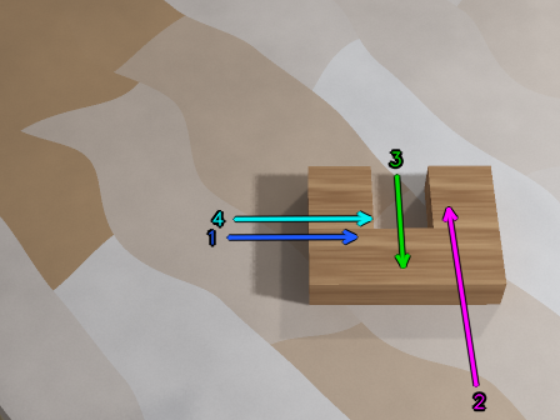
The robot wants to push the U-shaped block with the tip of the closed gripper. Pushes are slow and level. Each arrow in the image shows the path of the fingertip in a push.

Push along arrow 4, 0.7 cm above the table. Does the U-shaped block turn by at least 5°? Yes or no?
Yes
